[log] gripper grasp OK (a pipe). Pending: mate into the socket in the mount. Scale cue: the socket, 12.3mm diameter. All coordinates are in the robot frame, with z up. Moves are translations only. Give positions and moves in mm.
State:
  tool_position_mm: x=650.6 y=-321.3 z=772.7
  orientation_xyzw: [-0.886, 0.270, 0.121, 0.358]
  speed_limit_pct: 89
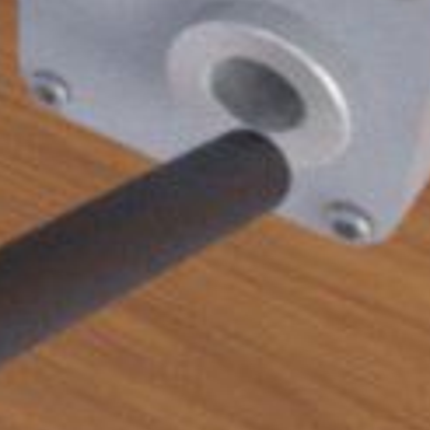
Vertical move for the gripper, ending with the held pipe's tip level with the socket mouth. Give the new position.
x=650.6 y=-321.3 z=766.1
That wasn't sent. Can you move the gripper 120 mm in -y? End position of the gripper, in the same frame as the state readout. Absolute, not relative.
x=650.6 y=-441.3 z=772.7
